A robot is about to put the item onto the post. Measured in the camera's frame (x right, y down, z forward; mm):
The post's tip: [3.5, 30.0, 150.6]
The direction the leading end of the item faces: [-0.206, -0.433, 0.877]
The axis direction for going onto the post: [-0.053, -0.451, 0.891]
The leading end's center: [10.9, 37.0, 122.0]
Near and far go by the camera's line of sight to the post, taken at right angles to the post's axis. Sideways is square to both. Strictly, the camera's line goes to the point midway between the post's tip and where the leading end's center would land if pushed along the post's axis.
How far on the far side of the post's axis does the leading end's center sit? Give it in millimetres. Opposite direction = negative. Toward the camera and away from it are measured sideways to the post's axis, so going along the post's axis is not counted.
-6
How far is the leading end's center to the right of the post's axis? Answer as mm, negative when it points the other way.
7
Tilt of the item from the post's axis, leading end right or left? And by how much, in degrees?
Left, 9°
